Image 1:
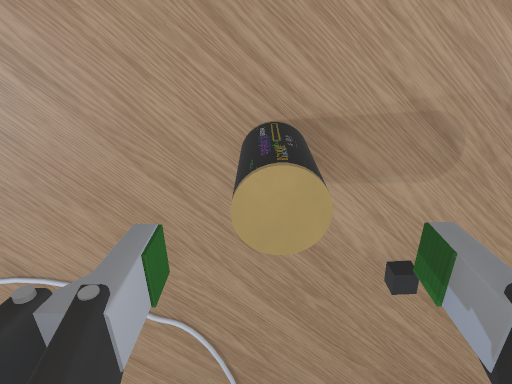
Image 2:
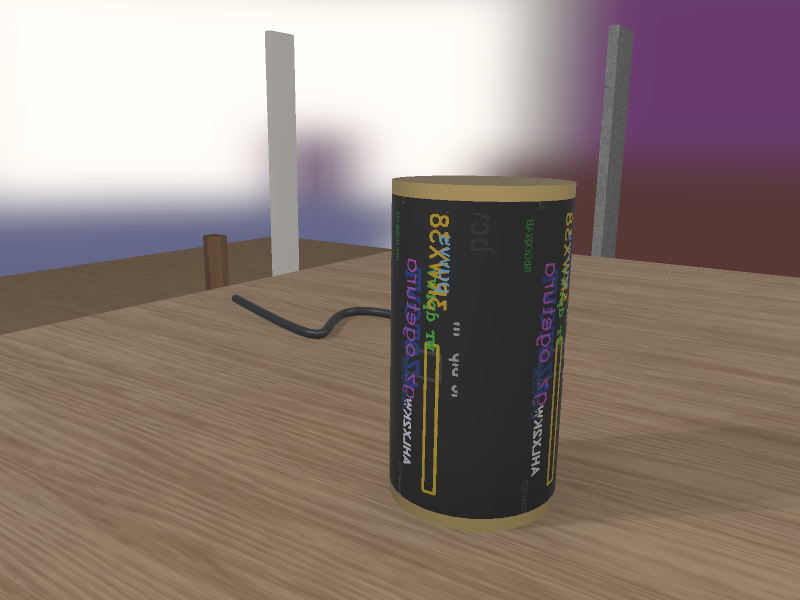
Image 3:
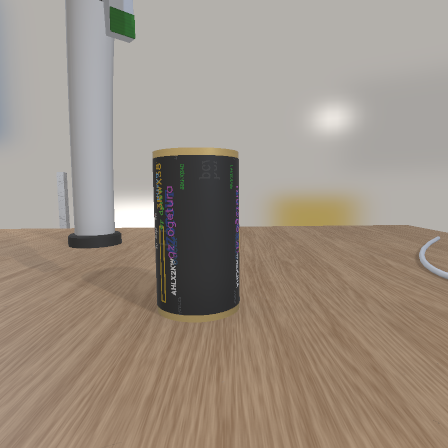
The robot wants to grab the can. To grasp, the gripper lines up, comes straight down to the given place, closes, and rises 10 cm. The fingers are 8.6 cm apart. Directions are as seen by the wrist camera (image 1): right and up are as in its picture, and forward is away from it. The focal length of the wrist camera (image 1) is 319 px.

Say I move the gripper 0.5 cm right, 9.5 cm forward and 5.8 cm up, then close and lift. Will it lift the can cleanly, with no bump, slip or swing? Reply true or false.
false

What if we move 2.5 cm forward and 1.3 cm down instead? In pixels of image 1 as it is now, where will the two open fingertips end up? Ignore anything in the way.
[183, 267] and [387, 267]

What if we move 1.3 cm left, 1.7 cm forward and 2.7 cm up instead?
[145, 173] and [362, 171]

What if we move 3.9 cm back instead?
[116, 280] and [510, 278]

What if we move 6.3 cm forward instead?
[199, 227] and [358, 226]

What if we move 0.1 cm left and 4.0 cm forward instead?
[188, 233] and [372, 232]

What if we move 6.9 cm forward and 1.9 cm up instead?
[200, 193] and [355, 191]

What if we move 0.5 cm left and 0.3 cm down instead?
[151, 256] and [402, 255]

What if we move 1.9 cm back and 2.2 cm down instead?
[147, 336] and [452, 335]
